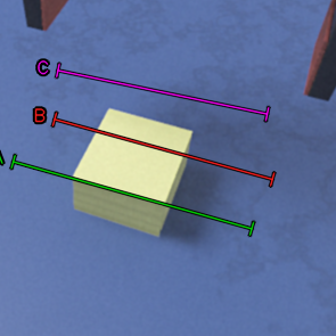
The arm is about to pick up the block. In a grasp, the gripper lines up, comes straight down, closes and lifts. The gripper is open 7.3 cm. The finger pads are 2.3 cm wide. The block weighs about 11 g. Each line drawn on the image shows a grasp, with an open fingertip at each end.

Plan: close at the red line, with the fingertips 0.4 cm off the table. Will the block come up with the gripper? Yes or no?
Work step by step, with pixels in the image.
Open fingertips: [54, 119] and [272, 179]
Way in: clear.
The fingers overlap it by 1.1 cm from their tips.
Width at the pads: 2.7 cm
Once gripped, the pads press on it head-on.
Weight: about 11 g
Center of mass: [132, 170], 1.1 cm horizontally from the middle of where it's gripped
The pads can hold that.
Answer: Yes
